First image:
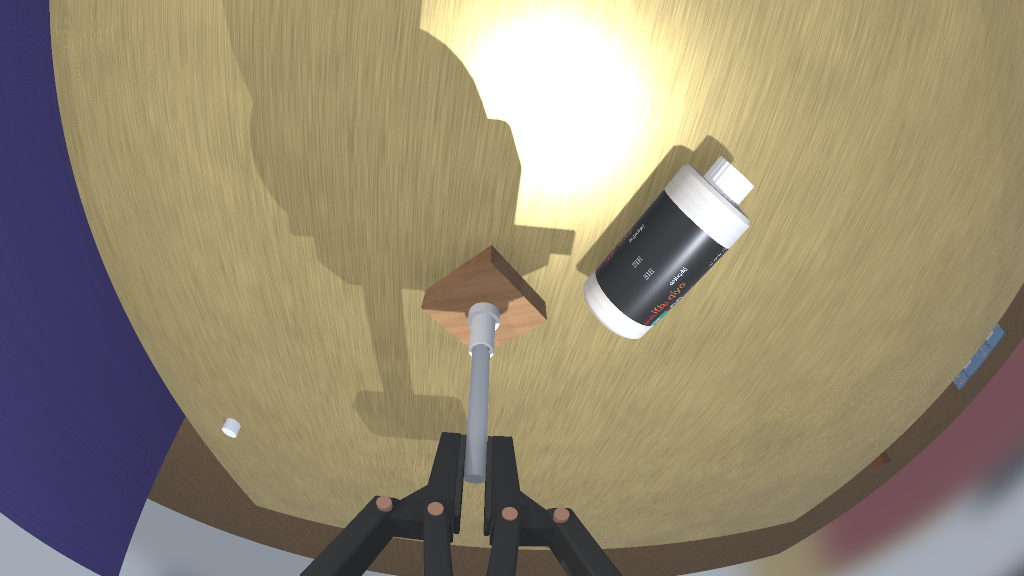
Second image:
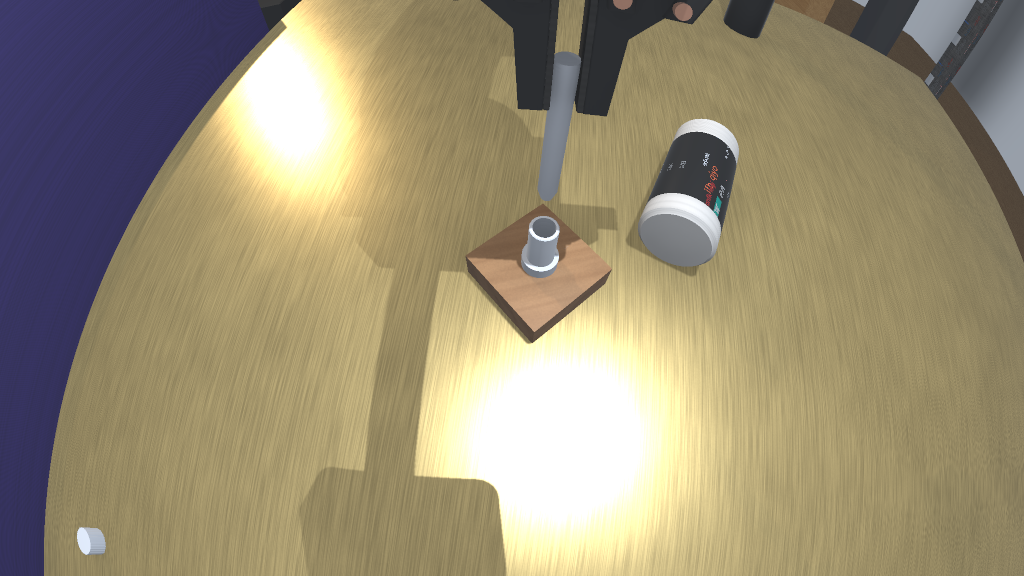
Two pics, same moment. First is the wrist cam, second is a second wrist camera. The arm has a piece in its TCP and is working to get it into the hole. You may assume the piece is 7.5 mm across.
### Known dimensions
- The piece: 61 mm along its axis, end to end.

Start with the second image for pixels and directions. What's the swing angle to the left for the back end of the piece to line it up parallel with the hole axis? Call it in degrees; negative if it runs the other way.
1
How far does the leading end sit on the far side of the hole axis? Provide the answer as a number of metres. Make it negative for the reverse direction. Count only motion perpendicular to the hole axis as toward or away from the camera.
0.010
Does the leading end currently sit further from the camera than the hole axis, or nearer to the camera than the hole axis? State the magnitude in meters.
0.010 m further
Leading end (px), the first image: (481, 347)
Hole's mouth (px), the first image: (481, 352)
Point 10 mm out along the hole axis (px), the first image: (480, 368)
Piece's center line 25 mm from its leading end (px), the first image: (478, 394)
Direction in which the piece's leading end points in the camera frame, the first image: [-0.01, -0.62, 0.78]
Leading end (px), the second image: (546, 196)
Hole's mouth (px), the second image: (544, 227)
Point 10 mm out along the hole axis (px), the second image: (546, 211)
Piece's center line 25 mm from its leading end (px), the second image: (553, 149)
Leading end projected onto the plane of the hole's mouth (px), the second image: (544, 207)
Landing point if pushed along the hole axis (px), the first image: (482, 336)
